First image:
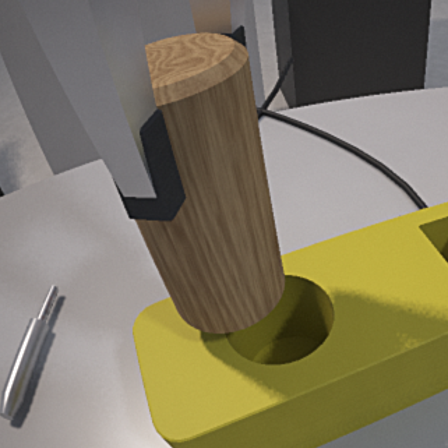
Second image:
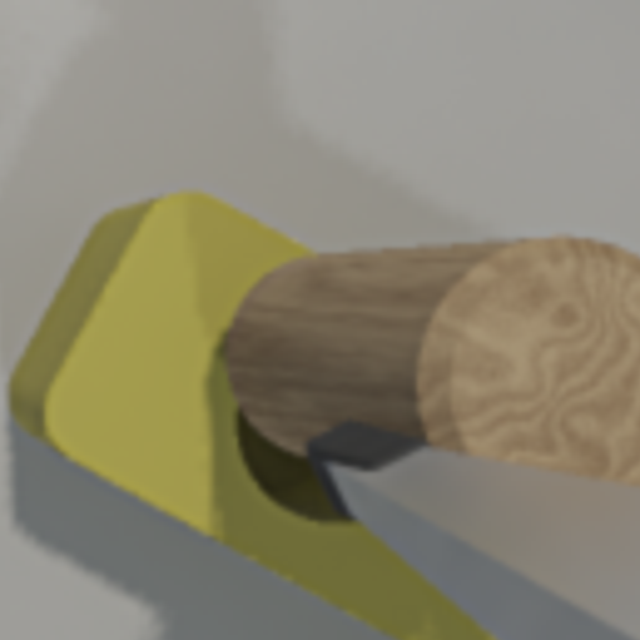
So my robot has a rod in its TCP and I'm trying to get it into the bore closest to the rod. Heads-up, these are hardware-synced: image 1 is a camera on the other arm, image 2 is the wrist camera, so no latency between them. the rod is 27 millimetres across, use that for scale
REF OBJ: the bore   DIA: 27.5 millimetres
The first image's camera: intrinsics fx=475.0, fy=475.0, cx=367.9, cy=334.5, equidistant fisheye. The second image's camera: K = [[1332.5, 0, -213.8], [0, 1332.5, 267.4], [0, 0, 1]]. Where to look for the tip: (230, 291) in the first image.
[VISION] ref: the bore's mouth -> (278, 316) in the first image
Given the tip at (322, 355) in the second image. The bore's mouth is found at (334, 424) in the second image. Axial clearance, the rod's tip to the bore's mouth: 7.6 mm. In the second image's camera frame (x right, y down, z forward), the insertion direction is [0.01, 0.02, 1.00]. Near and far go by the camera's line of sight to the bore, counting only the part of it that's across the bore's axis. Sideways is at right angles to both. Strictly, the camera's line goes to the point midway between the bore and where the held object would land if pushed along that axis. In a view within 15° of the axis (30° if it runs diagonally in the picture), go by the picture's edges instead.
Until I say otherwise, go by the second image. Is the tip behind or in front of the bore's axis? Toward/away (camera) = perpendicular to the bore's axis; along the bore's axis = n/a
In front

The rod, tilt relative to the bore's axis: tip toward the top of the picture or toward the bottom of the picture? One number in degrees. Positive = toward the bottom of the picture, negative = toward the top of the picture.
0.0

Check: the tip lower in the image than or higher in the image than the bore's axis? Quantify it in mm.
Higher, 9.0 mm

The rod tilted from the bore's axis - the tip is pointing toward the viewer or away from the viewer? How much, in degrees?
0.0 deg

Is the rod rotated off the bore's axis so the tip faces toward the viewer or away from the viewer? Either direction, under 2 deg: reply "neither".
neither
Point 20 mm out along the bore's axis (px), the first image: (265, 260)
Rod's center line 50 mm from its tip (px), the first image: (174, 103)
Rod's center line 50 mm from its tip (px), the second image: (527, 379)
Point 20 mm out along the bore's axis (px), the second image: (399, 440)
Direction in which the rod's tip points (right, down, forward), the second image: [0.01, 0.02, 1.00]
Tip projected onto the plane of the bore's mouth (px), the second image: (300, 352)
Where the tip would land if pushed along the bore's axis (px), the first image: (237, 310)

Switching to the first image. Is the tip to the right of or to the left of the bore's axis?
Left
